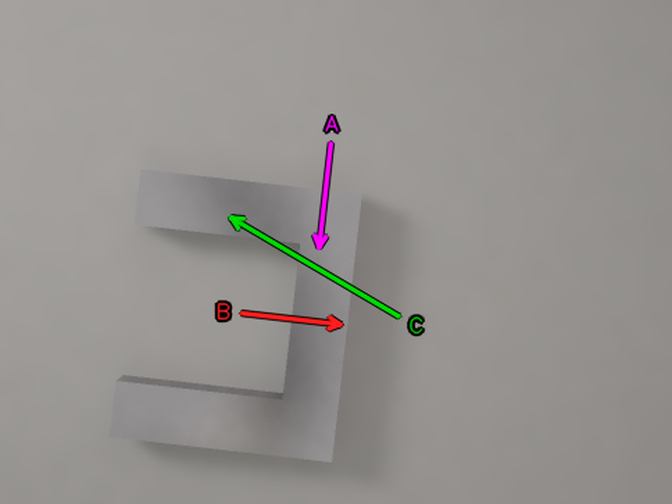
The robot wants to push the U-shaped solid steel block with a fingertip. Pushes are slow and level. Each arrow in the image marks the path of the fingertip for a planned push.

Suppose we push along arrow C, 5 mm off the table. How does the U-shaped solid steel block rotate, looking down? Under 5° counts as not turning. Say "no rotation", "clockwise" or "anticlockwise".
anticlockwise
